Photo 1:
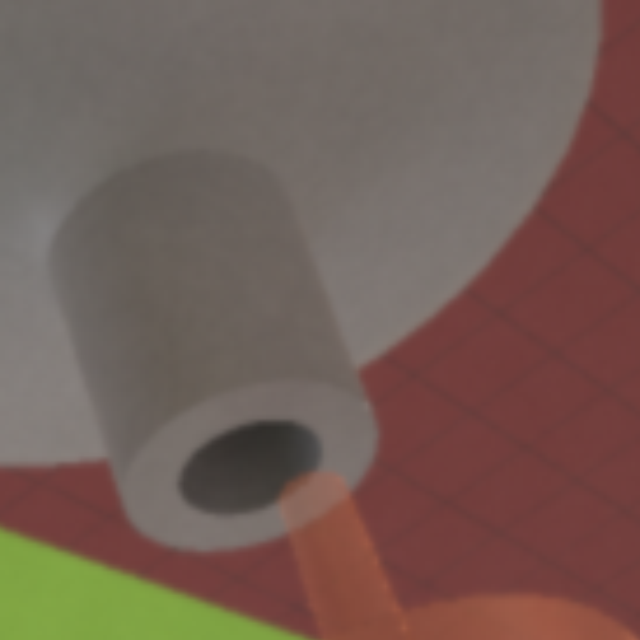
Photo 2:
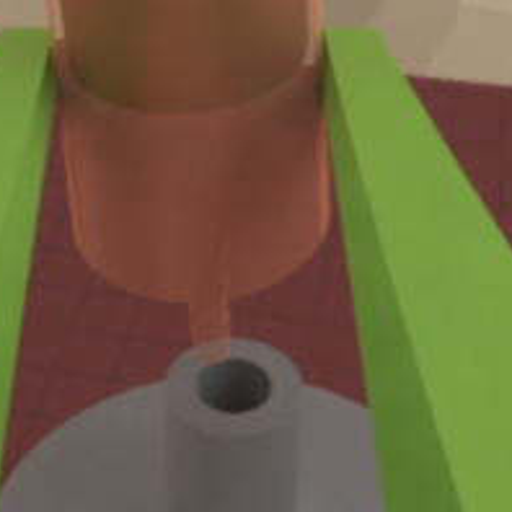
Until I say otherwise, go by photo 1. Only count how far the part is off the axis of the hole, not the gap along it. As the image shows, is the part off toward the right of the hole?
Yes
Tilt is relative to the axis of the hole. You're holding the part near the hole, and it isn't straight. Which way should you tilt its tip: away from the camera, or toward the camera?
toward
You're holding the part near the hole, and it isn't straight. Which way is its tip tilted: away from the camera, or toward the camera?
away
